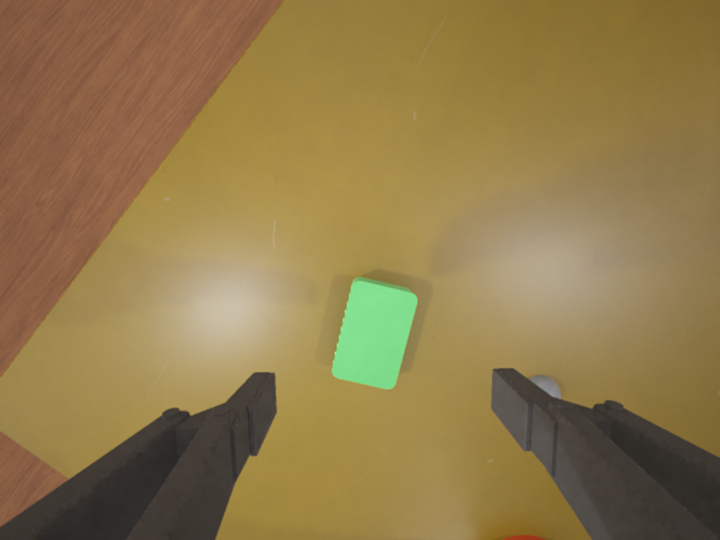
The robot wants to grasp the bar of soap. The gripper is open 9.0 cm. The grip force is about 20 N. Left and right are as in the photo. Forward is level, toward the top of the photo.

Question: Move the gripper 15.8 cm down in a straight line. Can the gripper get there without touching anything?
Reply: No.
